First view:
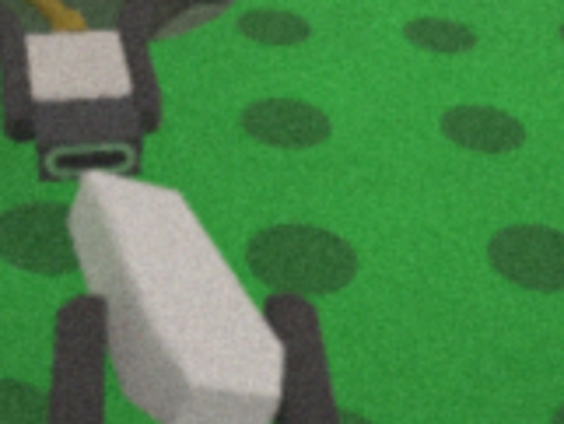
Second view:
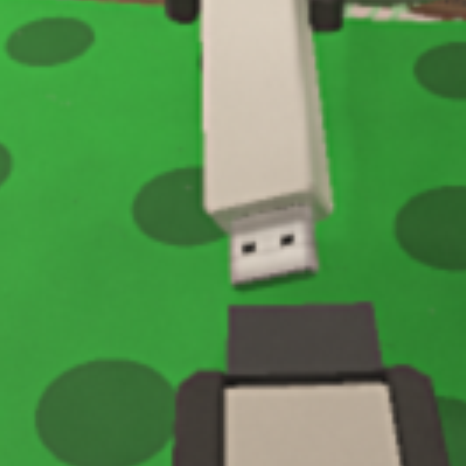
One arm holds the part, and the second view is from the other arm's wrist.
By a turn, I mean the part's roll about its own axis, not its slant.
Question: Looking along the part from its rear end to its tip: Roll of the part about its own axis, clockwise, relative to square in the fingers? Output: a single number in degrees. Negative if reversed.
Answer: 18.7

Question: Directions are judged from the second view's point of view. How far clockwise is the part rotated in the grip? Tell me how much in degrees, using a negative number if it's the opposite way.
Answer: -18.7
